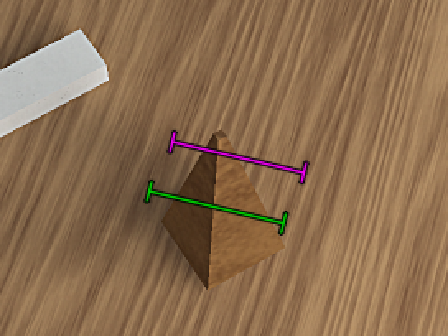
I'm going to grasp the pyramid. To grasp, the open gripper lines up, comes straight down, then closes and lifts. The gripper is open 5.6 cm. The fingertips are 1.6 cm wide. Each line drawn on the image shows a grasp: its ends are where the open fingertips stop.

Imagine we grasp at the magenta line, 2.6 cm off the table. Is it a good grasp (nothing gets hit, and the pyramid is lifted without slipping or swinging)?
No.
